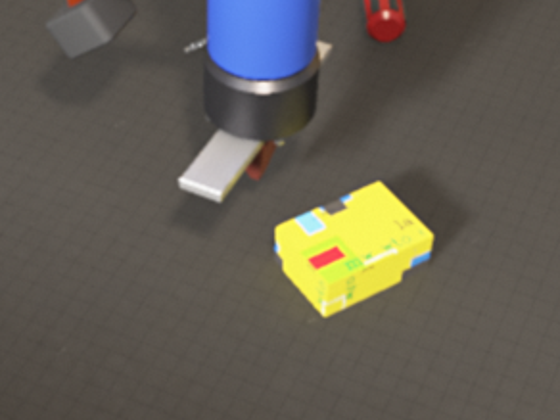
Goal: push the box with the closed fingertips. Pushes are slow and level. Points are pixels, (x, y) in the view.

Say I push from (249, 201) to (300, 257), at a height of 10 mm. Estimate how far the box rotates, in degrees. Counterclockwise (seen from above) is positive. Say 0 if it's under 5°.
24
